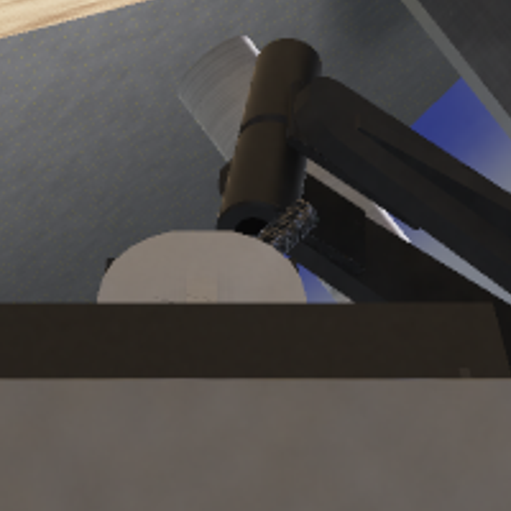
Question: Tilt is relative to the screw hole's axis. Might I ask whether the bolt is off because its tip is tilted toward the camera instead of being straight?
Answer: Yes
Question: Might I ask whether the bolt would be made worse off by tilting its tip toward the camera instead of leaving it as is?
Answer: Yes
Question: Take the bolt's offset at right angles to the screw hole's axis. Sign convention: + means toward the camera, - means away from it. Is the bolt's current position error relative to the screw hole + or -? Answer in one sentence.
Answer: The error is +.
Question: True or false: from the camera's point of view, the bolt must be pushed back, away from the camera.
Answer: True
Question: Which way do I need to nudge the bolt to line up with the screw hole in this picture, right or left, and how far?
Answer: Left, 5.6 mm
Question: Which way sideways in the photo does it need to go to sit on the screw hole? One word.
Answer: left
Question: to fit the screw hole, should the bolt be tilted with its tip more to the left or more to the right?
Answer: left
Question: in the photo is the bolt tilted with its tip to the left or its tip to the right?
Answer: right
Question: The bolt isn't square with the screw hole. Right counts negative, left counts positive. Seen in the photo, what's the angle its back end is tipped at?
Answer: 29.2°
